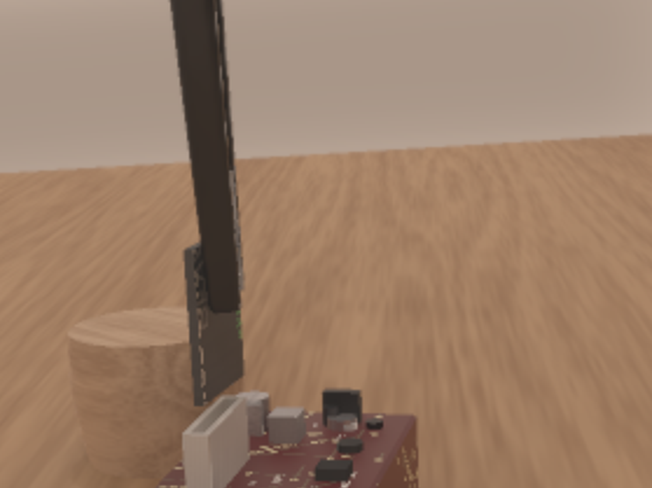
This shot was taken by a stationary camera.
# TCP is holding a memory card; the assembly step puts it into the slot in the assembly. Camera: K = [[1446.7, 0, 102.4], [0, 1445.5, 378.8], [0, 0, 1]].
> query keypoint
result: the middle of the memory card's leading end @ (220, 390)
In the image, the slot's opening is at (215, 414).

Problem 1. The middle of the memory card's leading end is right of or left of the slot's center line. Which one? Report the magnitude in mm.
1.4 mm right

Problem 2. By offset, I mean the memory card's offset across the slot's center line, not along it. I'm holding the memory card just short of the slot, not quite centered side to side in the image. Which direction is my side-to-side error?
Rightward.

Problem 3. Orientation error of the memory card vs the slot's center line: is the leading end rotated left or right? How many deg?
0.1 degrees right

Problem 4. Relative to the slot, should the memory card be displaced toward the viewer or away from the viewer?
Toward the viewer

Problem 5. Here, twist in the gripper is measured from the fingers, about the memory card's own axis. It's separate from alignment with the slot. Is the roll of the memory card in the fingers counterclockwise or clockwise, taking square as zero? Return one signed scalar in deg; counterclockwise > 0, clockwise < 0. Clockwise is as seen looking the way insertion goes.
-18.2
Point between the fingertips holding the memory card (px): (227, 299)
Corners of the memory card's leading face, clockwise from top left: (194, 406), (235, 375), (244, 375), (204, 407)
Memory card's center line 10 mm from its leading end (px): (217, 343)
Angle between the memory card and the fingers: 2.1 degrees
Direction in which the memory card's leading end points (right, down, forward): [0.08, 0.96, 0.25]
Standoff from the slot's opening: 4.0 mm
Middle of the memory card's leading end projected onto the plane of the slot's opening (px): (221, 409)
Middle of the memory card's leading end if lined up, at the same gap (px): (213, 396)
